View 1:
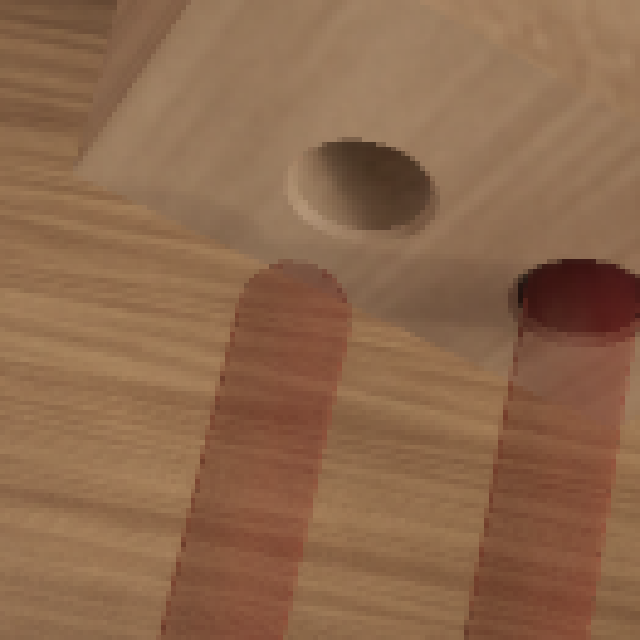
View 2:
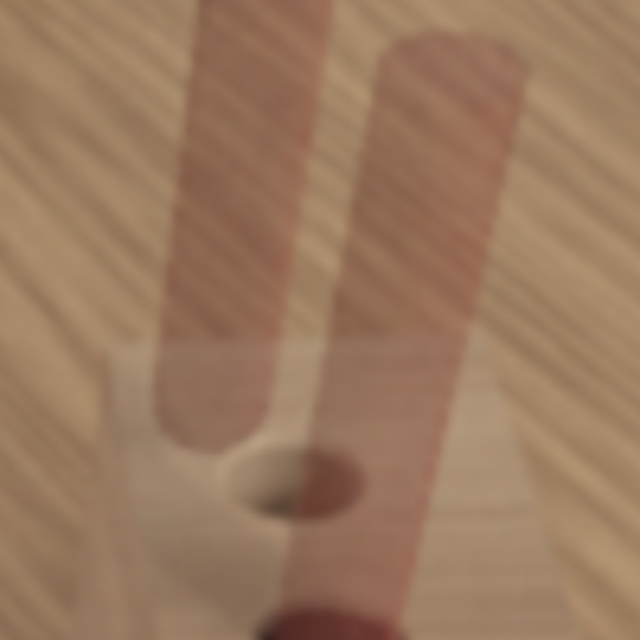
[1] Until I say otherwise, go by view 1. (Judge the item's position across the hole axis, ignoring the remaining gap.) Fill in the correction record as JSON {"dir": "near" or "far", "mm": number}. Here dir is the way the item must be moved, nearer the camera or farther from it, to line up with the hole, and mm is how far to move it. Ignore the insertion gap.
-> {"dir": "near", "mm": 6.1}

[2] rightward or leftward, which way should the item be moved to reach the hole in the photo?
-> rightward
